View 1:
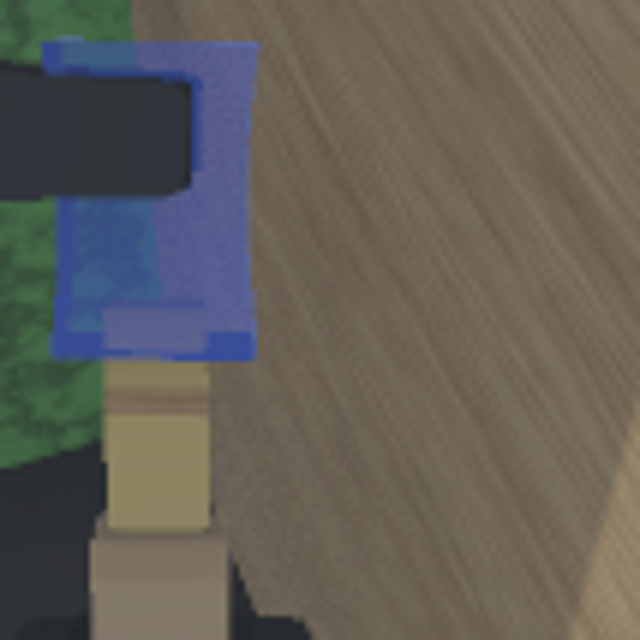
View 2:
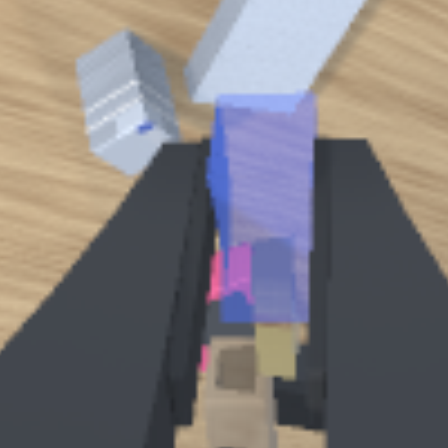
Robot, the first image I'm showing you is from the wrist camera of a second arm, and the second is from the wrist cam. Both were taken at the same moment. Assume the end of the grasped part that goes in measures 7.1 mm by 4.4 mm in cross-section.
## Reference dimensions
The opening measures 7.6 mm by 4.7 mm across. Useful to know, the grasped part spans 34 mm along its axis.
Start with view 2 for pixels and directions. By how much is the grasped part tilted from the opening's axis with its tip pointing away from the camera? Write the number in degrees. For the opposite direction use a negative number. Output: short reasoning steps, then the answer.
If it were straight, the grasped part would be seen about 41° from end-on
It's seen about 42° from end-on
Its tail end leans 42 - 41 = 1° further from the camera, so its tip points nearer to the camera
Answer: -1
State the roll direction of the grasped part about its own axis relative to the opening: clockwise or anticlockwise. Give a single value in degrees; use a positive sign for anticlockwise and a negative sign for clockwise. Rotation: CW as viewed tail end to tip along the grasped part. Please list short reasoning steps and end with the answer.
Across its tip, its midline runs from (259, 357) to (296, 356)
Matched to the opening, that would run from (259, 357) to (296, 356)
So it's rolled about 0°
Answer: 0
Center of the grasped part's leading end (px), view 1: (160, 522)
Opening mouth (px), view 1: (161, 524)
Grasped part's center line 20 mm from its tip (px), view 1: (156, 246)
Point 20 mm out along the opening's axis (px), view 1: (155, 260)
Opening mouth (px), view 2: (237, 368)
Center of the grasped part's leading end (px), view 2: (278, 356)
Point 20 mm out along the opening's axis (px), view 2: (225, 246)
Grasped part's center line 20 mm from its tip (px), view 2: (270, 231)
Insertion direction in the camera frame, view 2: [0.03, 0.80, 0.60]
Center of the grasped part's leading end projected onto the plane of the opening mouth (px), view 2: (278, 366)
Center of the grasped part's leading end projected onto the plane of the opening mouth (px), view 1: (160, 543)
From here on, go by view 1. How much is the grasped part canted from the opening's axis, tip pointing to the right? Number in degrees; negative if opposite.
-1
